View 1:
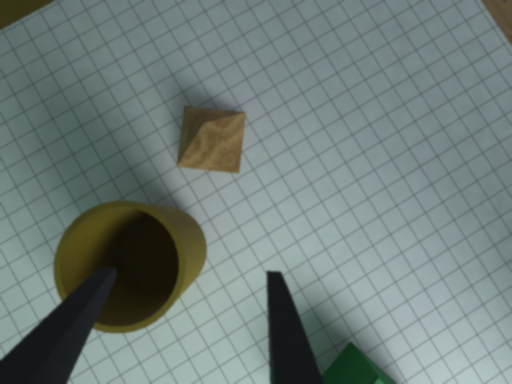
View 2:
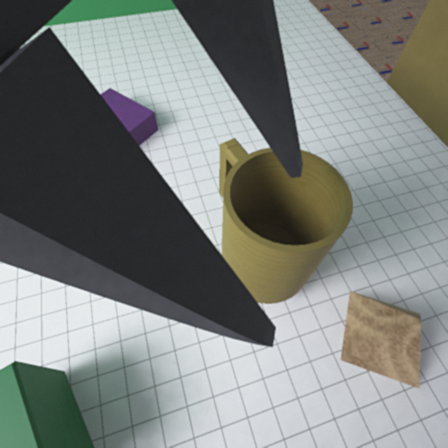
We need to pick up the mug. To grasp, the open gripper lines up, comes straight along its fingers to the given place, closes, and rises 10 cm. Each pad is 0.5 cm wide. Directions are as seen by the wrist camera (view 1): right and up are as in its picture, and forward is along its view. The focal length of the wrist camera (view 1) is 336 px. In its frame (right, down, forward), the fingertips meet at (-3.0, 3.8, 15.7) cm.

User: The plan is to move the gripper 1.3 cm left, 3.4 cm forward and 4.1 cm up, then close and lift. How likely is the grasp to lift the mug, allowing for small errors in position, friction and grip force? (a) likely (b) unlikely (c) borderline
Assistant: b

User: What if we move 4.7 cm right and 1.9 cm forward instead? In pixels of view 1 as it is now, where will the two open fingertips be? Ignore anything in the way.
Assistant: (221, 262) and (355, 265)

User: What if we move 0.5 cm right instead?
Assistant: (126, 271) and (276, 274)
